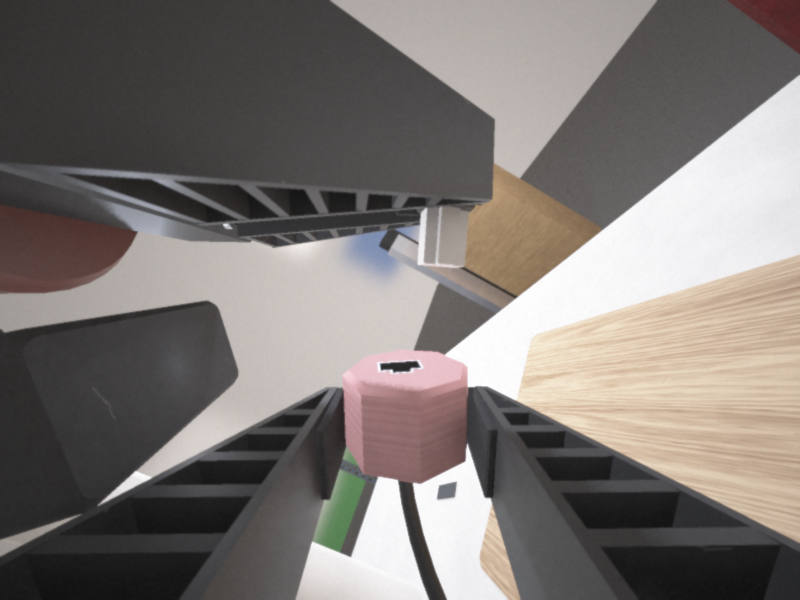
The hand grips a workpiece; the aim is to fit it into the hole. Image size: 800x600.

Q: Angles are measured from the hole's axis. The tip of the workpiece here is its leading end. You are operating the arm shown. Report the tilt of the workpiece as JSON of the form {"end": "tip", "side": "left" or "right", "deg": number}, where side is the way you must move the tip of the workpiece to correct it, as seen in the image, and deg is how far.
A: {"end": "tip", "side": "right", "deg": 5}
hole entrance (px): [399, 365]
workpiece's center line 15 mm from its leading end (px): [444, 211]
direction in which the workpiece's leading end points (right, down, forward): [-0.07, 1.00, 0.07]
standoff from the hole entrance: 29.2 mm
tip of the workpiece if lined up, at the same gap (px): [397, 266]
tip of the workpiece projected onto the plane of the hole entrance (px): [440, 366]
